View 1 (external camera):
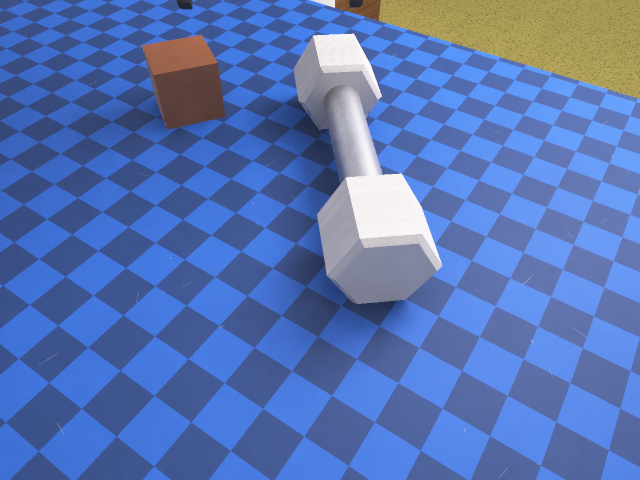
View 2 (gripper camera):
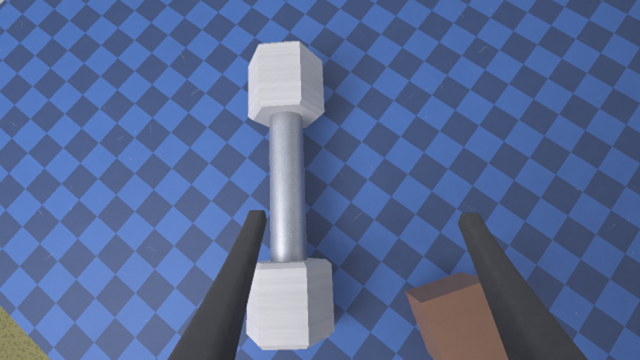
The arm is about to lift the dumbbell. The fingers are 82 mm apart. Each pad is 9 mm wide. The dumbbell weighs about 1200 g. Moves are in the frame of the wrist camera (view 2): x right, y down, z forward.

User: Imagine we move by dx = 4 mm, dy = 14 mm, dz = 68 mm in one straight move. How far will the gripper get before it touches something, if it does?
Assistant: About 59 mm

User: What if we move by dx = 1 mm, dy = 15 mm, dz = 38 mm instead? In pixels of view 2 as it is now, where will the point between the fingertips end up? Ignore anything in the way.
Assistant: [352, 235]

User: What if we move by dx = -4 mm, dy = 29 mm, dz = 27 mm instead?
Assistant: [346, 267]
